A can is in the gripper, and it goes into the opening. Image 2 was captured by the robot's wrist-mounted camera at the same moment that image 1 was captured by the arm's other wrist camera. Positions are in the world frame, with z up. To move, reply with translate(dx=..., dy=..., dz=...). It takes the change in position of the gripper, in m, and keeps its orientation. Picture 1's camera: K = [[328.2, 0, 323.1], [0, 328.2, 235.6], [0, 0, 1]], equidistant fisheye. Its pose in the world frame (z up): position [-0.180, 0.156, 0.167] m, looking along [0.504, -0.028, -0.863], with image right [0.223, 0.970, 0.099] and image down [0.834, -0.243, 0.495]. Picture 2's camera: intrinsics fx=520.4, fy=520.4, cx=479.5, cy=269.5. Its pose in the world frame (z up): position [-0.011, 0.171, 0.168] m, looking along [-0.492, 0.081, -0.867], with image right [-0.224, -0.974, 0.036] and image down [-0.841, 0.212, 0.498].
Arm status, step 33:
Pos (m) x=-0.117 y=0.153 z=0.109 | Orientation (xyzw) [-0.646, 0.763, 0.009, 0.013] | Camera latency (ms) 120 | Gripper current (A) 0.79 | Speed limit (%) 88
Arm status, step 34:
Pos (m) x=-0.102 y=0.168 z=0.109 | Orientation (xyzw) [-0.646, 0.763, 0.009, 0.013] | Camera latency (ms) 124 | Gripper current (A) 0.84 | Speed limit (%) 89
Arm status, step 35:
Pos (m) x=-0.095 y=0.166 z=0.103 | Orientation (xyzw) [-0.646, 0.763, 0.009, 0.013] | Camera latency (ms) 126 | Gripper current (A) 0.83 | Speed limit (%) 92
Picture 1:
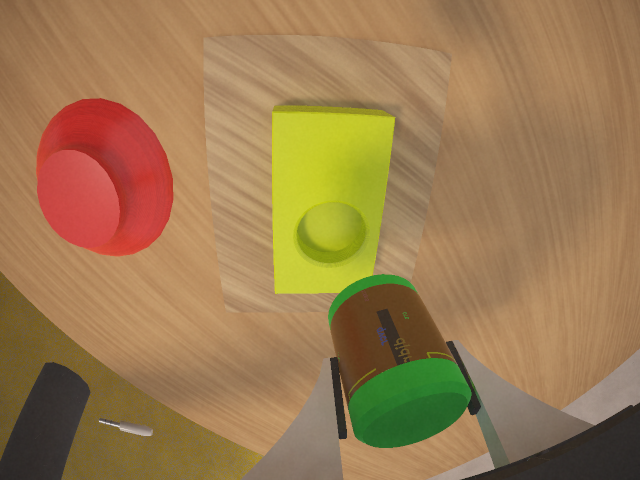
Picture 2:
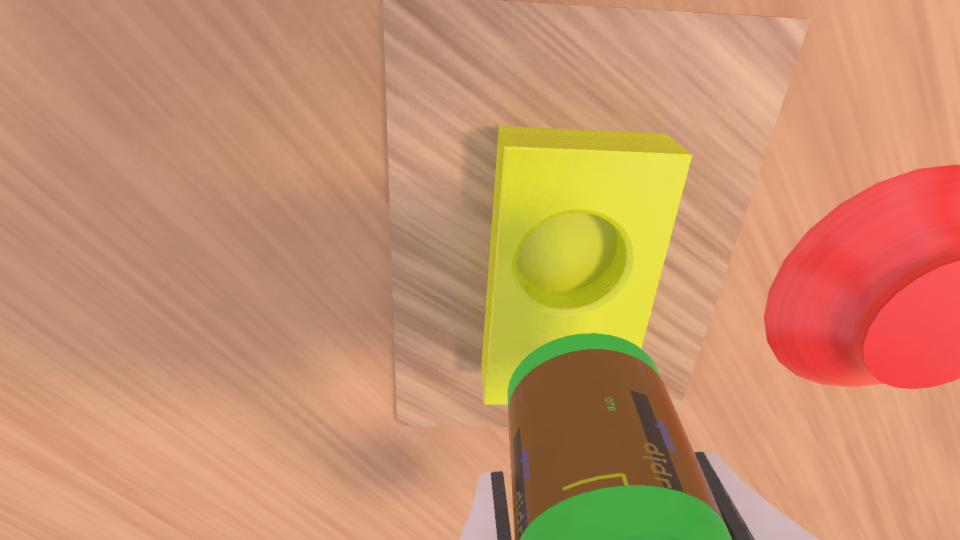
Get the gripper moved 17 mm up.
translate(dx=0.000, dy=0.000, dz=0.017)
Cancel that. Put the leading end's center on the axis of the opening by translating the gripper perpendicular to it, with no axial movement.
translate(dx=-0.001, dy=-0.008, dz=0.000)
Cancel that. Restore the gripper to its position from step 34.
translate(dx=-0.007, dy=0.002, dz=0.006)
